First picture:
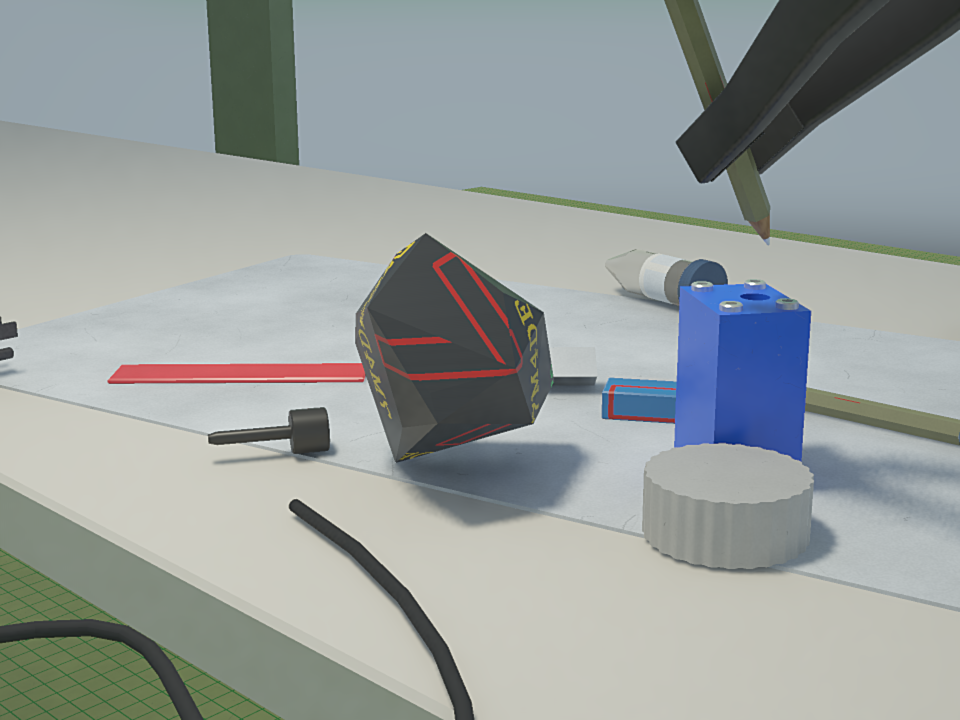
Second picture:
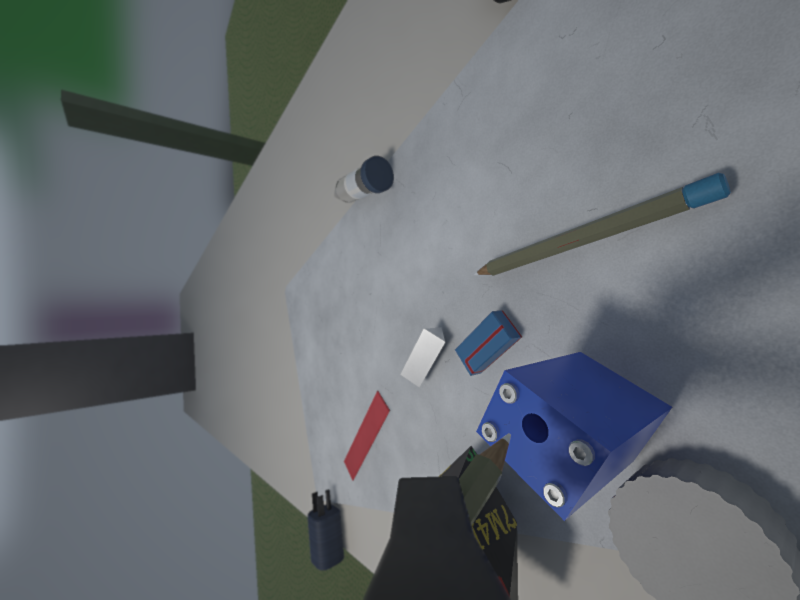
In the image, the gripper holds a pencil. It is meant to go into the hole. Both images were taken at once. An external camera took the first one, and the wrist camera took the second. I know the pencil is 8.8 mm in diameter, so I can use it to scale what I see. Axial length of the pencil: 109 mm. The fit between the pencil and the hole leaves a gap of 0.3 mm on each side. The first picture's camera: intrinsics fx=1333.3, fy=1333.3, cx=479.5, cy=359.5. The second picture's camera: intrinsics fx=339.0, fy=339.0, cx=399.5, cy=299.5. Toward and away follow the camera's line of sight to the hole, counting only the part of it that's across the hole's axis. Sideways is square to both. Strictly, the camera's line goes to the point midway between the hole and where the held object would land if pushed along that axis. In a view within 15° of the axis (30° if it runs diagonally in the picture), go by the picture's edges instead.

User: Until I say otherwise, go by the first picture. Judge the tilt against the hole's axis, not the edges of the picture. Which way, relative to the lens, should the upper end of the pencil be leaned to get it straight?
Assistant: Away from the lens

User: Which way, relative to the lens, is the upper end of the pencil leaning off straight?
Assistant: Toward the lens

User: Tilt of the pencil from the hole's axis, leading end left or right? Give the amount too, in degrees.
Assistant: right, 19 degrees

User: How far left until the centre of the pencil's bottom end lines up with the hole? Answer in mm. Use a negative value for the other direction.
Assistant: 3.2

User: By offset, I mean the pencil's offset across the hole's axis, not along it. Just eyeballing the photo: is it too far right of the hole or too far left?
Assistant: It's too far right.

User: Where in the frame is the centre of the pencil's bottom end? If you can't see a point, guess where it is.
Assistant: (768, 244)

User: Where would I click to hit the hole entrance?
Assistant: (755, 296)

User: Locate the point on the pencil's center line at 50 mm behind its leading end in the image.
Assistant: (719, 107)

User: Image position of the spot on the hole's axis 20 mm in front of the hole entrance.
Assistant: (758, 233)

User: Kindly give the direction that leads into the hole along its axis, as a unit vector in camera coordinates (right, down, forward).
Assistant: [0.00, 0.96, 0.28]

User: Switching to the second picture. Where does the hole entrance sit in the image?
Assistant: (534, 428)

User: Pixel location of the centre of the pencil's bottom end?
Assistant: (509, 434)

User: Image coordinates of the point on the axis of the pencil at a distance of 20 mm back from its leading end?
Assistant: (472, 491)

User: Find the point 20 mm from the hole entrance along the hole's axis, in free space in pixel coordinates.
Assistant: (497, 445)

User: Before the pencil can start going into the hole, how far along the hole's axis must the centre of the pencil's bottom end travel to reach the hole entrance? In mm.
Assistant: 16.5 mm

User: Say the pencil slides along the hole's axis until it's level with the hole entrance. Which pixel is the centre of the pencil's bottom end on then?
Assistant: (540, 420)

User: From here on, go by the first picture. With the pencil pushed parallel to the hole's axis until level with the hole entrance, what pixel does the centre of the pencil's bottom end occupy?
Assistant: (765, 296)

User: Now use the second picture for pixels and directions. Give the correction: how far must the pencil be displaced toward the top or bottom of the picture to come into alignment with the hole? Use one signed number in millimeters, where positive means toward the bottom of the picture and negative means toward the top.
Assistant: +1.3 mm

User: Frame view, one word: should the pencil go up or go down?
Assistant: down
